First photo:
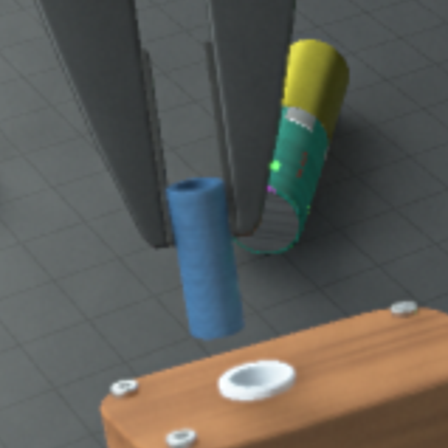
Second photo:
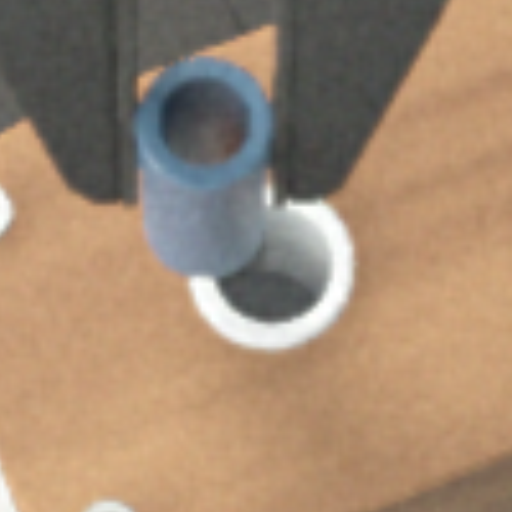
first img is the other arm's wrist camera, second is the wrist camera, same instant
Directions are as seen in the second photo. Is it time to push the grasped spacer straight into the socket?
Not yet. Move the grasped spacer 4.8 mm right and 1.0 mm toward the bottom of the picture. Then push it straight in.
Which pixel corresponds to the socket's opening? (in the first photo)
(256, 375)
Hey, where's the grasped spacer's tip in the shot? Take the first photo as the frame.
(218, 328)
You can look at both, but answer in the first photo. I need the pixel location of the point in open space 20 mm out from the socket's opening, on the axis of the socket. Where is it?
(238, 251)
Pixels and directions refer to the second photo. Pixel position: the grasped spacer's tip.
(204, 220)
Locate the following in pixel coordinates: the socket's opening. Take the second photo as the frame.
(272, 264)
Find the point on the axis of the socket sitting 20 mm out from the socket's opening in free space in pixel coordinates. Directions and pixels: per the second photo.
(279, 186)
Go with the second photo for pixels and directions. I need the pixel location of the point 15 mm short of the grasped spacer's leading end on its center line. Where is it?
(204, 157)
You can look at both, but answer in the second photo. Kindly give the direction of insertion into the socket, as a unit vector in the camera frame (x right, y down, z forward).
[0.00, 0.15, 0.99]
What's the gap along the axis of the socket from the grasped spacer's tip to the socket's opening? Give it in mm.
8.0 mm
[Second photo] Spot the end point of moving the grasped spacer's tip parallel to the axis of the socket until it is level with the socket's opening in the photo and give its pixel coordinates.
(204, 250)
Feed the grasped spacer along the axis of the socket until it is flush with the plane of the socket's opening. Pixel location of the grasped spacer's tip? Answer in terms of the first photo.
(225, 377)
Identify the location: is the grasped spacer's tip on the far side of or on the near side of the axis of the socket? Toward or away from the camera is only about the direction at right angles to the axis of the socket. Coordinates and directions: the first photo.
far side
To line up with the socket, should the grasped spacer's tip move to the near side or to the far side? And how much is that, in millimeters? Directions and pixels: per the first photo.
1.2 mm to the near side
